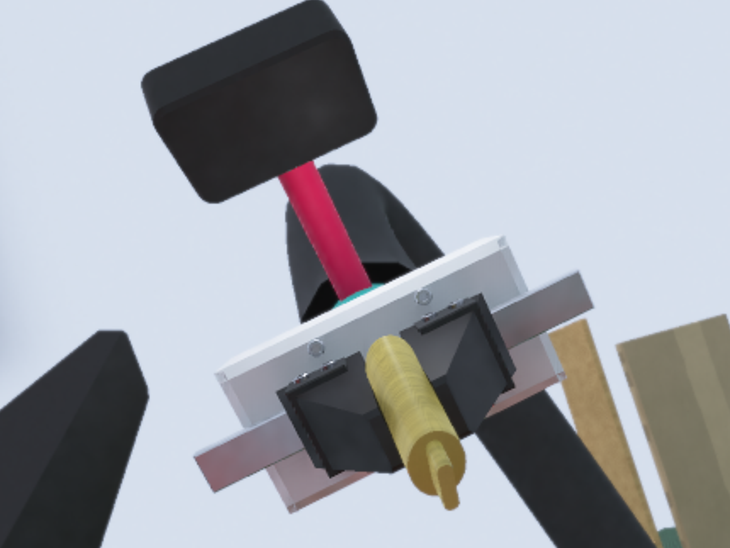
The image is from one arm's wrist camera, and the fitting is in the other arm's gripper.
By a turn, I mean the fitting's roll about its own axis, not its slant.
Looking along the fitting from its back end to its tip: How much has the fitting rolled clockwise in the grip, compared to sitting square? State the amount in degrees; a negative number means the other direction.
-11

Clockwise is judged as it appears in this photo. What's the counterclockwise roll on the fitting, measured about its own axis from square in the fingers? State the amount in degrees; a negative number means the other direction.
-11

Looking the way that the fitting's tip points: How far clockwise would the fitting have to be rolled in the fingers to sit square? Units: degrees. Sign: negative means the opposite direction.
11

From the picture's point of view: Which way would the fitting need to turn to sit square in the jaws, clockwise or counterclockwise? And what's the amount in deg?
Counterclockwise, 11 degrees
